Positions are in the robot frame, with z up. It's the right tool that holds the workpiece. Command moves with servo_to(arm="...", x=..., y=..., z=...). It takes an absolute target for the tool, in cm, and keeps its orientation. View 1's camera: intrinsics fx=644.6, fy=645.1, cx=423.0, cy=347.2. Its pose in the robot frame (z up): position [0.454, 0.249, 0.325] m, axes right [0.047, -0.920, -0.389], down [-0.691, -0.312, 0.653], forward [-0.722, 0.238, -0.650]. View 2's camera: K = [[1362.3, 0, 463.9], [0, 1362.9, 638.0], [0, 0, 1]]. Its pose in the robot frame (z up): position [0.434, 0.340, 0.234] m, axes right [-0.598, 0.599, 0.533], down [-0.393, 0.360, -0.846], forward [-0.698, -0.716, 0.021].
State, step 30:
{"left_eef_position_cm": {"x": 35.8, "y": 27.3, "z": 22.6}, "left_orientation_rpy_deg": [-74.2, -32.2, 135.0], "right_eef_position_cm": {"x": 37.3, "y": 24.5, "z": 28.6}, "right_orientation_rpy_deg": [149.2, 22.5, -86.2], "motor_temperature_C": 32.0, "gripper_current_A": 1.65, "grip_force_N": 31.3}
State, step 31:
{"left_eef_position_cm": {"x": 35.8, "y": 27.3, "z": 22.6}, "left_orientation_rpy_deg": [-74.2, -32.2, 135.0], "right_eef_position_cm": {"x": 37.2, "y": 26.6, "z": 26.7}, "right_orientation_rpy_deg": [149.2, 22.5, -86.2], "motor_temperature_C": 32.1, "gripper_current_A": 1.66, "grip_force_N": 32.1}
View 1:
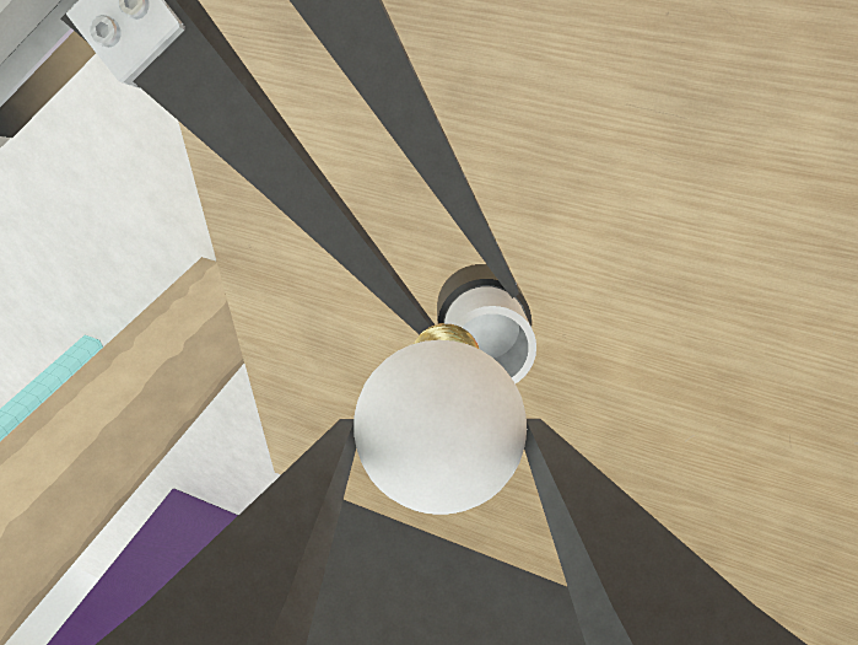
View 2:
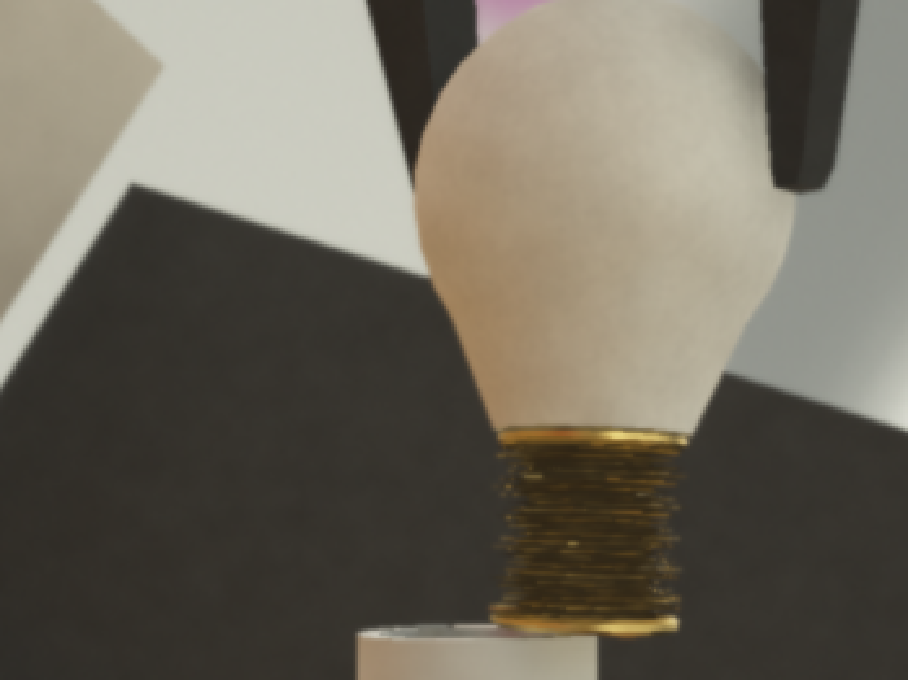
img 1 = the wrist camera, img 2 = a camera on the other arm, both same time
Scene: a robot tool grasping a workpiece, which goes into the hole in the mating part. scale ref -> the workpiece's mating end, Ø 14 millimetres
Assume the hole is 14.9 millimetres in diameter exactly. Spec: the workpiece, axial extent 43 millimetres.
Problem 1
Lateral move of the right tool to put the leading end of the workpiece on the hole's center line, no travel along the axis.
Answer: servo_to(arm="right", x=37.3, y=25.8, z=26.3)
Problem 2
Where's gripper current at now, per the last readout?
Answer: 1.66 A
